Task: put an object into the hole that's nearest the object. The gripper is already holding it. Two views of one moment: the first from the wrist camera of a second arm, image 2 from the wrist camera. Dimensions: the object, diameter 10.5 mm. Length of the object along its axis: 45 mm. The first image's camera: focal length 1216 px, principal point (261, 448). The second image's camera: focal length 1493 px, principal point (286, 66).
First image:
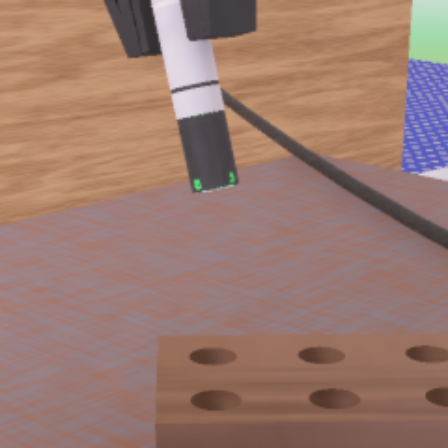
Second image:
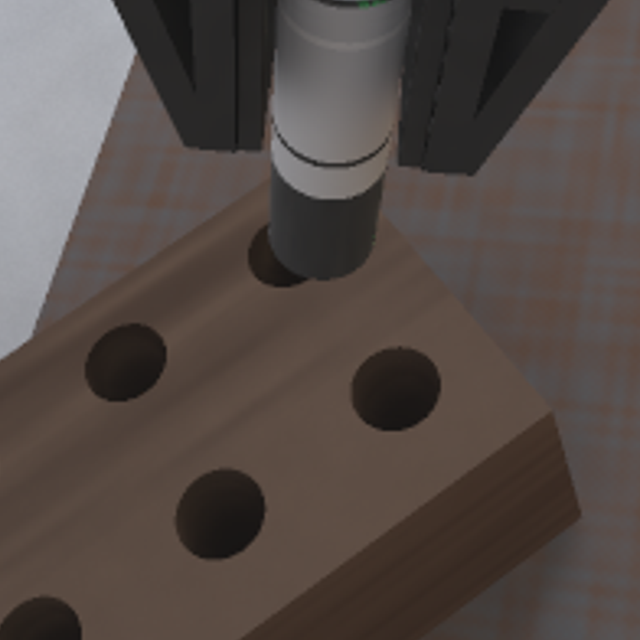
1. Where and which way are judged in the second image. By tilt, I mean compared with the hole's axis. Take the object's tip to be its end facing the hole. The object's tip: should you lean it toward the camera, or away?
toward
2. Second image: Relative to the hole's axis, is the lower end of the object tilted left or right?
Left
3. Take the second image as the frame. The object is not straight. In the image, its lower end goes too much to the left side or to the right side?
left
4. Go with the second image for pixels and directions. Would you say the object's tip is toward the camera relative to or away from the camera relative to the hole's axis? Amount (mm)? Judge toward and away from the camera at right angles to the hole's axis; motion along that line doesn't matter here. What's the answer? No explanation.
Toward, 2.2 mm
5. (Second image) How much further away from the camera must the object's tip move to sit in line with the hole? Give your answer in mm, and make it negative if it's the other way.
2.2
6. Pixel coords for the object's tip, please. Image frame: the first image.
(216, 189)
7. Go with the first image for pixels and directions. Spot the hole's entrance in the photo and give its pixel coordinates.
(212, 356)
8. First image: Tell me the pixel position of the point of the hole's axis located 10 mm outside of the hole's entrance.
(212, 315)
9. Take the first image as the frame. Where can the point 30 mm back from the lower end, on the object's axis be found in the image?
(186, 46)
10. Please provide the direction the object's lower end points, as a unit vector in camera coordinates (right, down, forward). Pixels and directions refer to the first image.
[0.20, 0.95, 0.24]
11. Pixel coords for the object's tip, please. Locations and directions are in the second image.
(321, 234)
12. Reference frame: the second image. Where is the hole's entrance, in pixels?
(395, 388)
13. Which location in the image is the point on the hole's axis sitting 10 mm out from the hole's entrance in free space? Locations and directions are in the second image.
(377, 348)
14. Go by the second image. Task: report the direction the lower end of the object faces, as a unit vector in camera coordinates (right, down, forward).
[-0.03, 0.57, 0.82]
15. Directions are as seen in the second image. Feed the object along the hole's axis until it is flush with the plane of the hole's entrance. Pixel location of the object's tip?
(399, 405)
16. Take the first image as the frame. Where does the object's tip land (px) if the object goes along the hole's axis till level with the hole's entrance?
(216, 353)
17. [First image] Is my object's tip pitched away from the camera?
No.
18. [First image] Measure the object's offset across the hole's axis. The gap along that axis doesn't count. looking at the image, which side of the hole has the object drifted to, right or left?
right
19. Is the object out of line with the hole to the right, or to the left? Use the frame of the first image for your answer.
right
